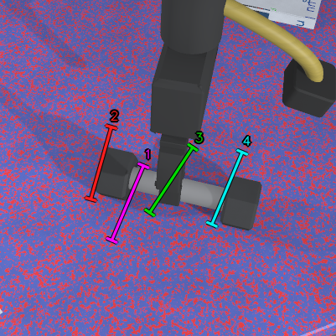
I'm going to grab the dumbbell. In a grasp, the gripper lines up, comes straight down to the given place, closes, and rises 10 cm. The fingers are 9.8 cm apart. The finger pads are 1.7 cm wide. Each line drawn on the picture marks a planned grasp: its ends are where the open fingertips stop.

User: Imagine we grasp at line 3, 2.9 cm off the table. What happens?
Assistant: It slips out of the fingers as they lift.
